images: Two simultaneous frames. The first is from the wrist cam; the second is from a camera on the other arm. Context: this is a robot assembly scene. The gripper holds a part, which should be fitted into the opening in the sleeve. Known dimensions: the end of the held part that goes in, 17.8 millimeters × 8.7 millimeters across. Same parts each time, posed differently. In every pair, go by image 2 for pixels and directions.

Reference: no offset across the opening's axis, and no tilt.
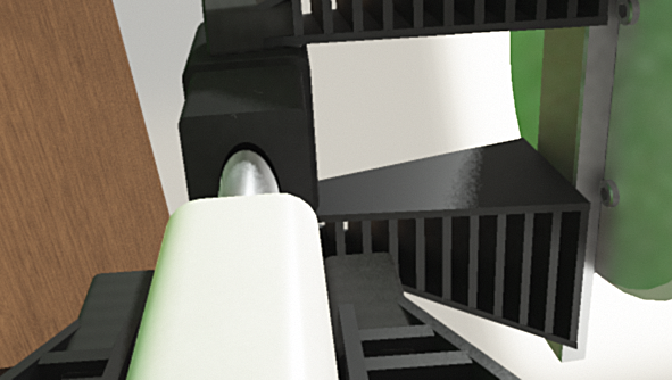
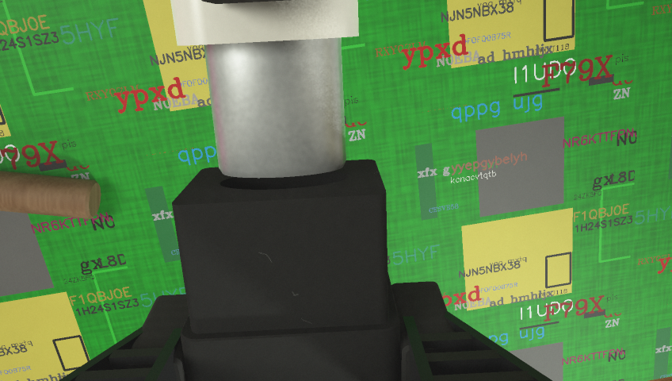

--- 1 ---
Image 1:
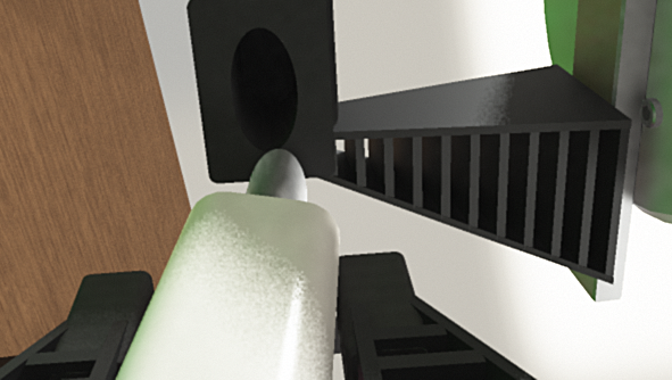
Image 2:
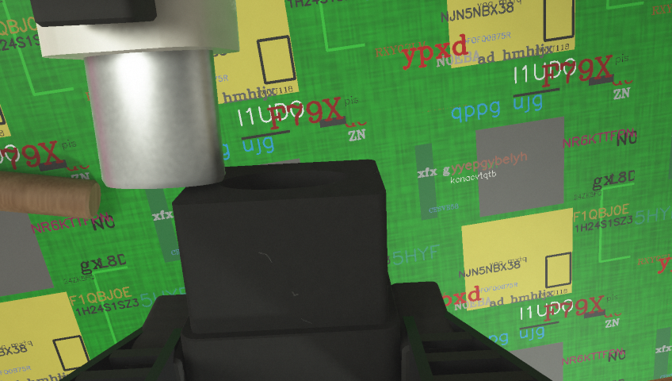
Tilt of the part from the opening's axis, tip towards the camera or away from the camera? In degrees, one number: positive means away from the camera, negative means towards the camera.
-5.3
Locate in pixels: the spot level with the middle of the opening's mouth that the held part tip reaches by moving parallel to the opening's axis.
x=164, y=186

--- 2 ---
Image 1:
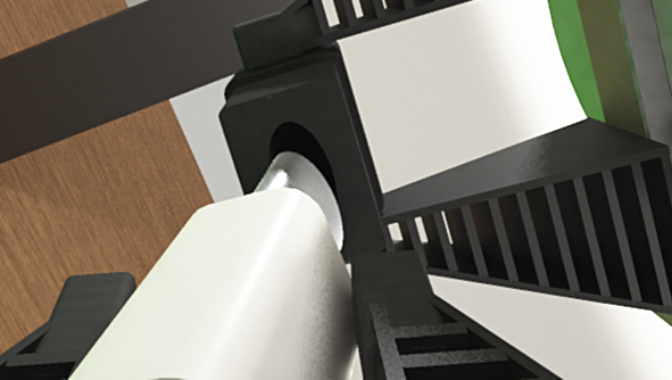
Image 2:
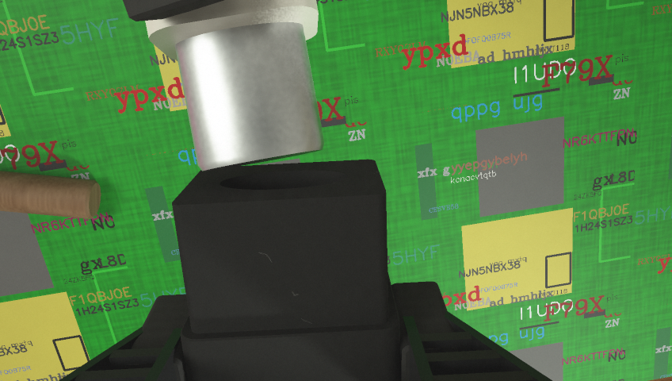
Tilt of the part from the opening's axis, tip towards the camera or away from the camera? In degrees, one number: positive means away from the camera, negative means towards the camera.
-16.3
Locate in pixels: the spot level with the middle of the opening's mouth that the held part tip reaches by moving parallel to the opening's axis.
x=264, y=180

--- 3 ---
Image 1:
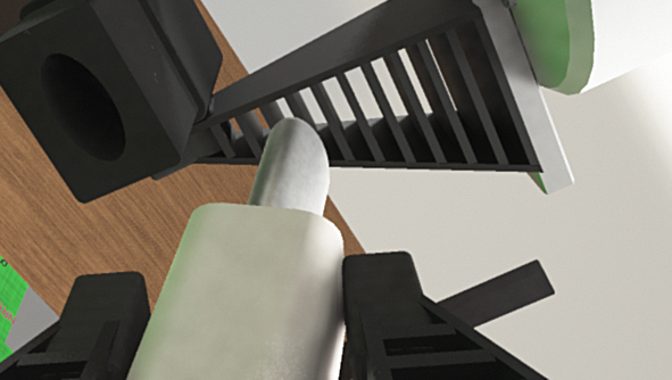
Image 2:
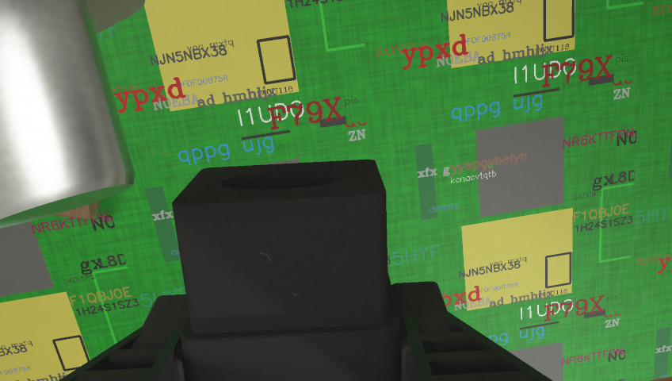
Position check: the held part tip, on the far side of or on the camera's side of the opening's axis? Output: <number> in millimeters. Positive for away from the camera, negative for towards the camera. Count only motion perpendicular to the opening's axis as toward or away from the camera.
-19.8
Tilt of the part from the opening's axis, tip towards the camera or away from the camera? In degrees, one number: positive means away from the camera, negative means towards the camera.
-20.3
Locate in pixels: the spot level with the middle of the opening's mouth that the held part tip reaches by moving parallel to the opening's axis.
x=69, y=267
